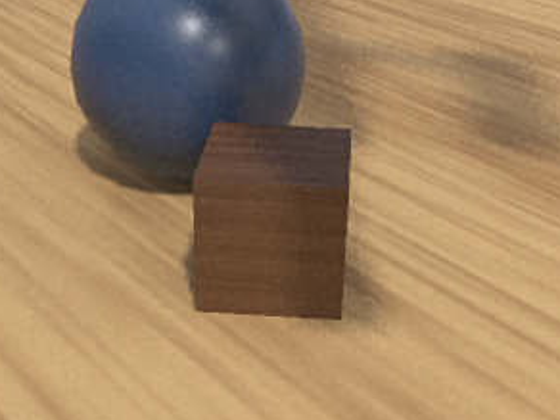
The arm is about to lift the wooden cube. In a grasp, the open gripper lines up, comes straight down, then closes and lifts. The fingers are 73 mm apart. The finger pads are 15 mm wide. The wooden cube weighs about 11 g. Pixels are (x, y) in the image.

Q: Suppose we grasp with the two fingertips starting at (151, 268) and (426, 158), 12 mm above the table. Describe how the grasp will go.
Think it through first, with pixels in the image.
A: Way in: clear.
The fingers overlap it by 14 mm from their tips.
Width at the pads: 37 mm
Once gripped, the pads press on it head-on.
Weight: about 11 g
Center of mass: (275, 217), 1 mm horizontally from the middle of where it's gripped
The pads can hold that.
Answer: It's held firmly, and lifts cleanly.
